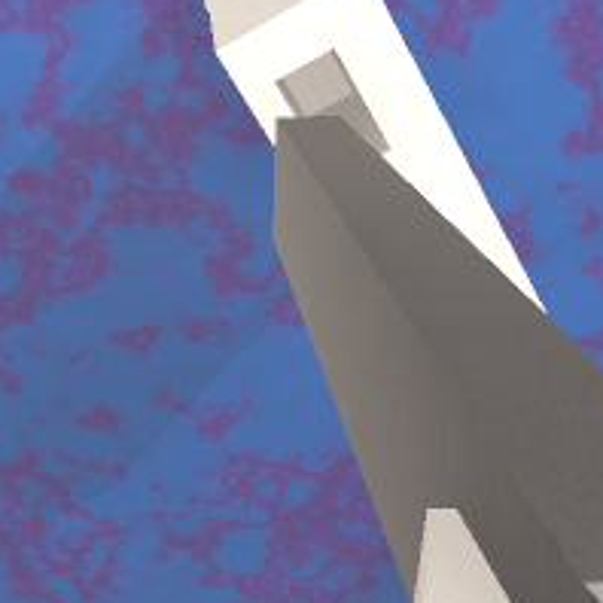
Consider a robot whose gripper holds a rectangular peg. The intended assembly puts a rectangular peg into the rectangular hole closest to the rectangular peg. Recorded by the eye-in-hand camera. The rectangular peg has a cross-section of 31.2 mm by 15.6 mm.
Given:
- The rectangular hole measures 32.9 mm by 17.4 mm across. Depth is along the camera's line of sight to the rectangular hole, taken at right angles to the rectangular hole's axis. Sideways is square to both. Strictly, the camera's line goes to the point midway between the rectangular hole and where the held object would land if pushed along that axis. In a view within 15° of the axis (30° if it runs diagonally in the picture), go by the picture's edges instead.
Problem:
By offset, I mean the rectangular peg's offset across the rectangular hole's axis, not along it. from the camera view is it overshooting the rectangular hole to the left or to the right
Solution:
to the left

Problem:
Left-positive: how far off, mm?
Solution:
12.7 mm

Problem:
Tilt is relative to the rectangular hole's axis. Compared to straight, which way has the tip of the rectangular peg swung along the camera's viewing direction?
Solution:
Away from the camera

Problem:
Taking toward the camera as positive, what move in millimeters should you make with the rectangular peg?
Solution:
5.1 mm

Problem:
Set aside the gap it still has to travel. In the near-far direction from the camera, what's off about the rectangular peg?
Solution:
It's too far from the camera.

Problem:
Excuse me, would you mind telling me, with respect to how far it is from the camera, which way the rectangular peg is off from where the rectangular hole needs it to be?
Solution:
Too far from the camera

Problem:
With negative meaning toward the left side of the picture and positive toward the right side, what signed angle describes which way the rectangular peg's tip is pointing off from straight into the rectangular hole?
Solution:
-5°

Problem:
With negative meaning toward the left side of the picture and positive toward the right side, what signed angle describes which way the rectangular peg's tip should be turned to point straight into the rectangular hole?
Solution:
+5°

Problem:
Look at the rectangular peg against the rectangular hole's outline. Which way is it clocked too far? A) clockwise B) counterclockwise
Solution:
A

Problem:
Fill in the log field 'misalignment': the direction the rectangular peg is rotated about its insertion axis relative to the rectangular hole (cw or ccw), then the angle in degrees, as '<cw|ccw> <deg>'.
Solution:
cw 31

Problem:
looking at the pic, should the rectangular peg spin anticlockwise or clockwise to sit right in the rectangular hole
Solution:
anticlockwise
